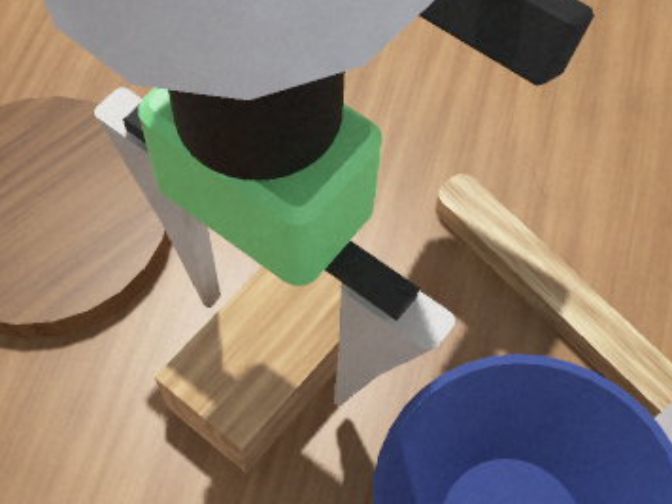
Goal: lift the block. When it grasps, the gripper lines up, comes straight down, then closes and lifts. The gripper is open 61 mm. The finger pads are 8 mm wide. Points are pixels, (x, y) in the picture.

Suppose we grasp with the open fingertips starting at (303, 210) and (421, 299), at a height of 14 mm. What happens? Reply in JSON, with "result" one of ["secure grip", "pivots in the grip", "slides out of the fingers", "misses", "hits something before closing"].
{"result": "misses"}
